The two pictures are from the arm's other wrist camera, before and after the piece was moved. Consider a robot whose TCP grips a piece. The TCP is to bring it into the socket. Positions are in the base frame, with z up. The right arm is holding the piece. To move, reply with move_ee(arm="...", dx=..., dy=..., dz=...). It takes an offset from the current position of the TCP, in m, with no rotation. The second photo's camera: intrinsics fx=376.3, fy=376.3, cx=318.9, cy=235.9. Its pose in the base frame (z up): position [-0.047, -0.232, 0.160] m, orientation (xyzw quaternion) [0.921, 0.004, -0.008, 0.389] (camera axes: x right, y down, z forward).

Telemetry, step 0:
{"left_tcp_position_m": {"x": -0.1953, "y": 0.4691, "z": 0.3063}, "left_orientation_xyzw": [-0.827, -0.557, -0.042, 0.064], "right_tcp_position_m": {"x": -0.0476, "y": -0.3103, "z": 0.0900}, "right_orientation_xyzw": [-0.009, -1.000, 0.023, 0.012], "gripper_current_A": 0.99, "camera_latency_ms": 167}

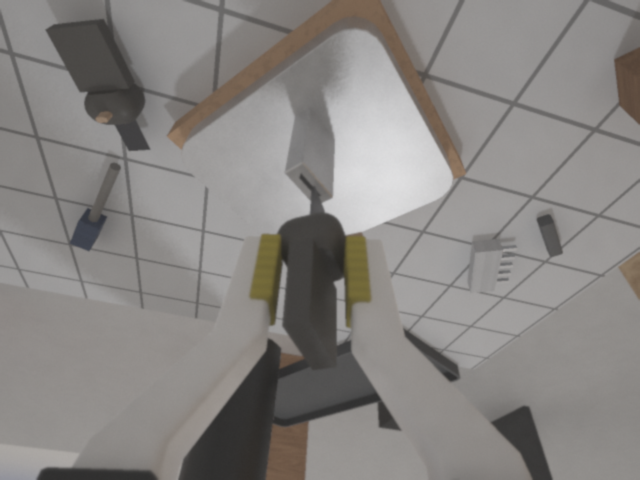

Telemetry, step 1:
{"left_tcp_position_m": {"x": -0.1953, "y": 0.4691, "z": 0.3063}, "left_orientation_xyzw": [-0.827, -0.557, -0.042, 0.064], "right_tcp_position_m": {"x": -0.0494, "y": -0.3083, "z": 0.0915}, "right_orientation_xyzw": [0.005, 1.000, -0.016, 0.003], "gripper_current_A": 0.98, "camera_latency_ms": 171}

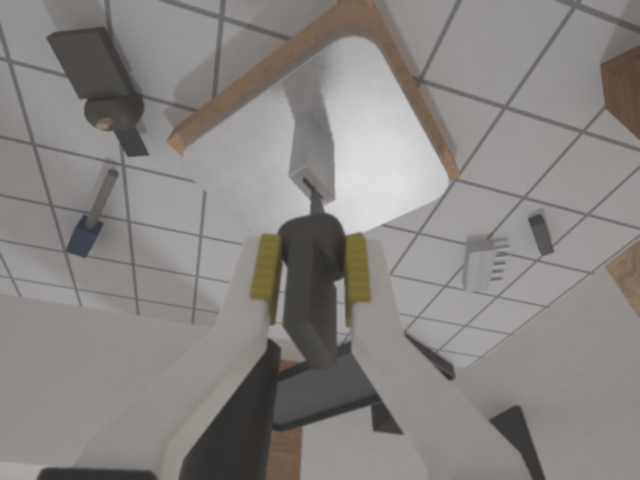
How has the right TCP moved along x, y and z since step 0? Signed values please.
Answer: {"x": -0.0018, "y": 0.0020, "z": 0.0015}
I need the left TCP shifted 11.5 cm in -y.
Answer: move_ee(arm="left", dx=0.0000, dy=-0.1150, dz=0.0000)
